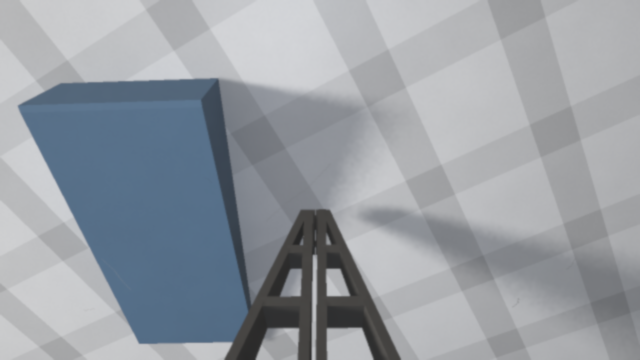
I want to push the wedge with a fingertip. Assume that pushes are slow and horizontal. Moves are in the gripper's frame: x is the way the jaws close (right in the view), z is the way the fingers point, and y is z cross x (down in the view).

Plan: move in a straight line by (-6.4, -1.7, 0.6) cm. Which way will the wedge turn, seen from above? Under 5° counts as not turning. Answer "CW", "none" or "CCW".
CCW
